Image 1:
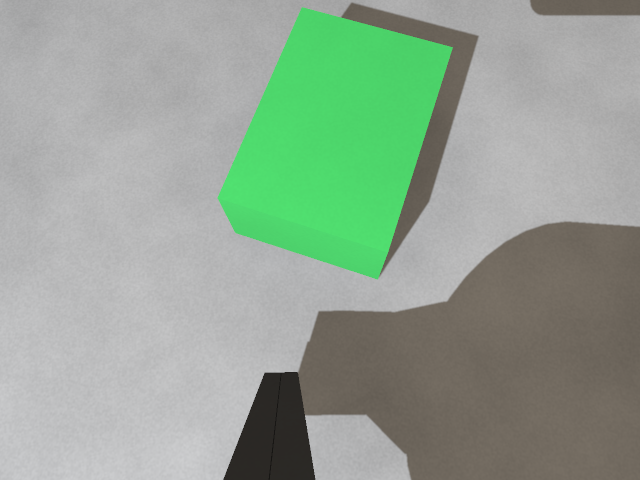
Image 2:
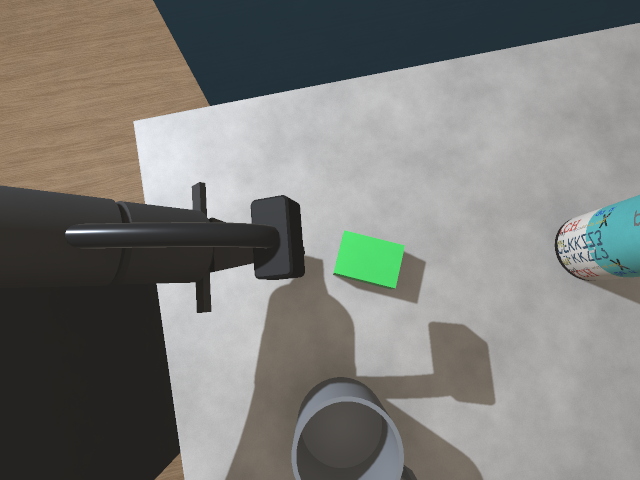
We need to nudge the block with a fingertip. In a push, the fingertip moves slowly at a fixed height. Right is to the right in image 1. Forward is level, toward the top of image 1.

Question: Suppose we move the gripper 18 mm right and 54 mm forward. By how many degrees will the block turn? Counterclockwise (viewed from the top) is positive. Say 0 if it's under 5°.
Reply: 15

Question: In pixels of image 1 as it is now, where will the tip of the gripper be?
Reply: (356, 174)

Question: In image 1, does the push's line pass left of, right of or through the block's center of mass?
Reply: Right of it
